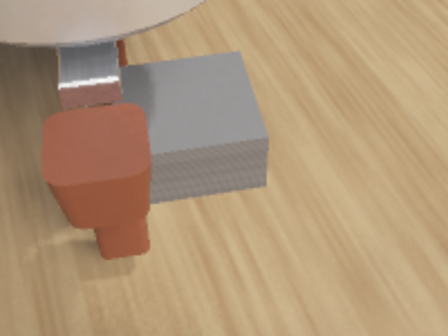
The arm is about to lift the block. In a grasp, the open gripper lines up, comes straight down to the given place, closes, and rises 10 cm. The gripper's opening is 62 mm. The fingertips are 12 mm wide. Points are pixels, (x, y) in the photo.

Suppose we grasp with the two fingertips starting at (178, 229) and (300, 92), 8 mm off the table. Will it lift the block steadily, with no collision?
No
